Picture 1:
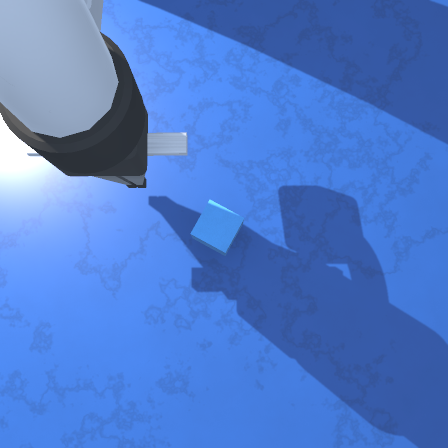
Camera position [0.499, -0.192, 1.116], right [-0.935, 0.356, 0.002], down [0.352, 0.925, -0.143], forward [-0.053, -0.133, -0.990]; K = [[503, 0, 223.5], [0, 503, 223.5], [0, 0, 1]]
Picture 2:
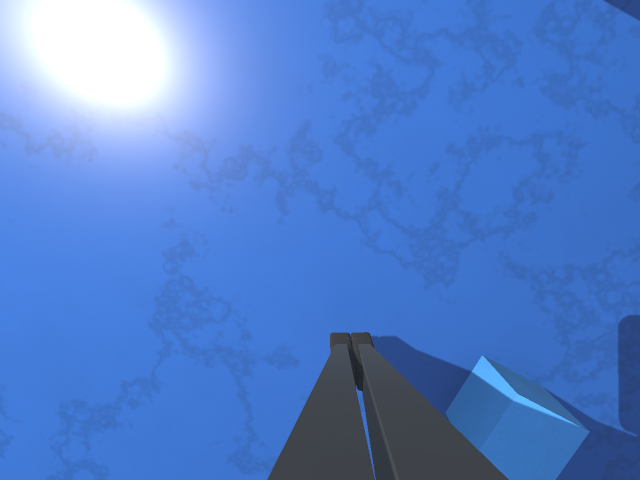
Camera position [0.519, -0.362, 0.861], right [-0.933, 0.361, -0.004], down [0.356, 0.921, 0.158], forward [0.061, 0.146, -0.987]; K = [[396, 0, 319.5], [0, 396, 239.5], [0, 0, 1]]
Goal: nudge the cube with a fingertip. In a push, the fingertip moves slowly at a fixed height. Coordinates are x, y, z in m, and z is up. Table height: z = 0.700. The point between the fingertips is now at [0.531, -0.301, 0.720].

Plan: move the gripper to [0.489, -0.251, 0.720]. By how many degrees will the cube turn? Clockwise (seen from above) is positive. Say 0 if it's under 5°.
0

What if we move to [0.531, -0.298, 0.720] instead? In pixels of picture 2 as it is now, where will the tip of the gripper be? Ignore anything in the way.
[352, 348]

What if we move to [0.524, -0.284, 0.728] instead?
[387, 386]
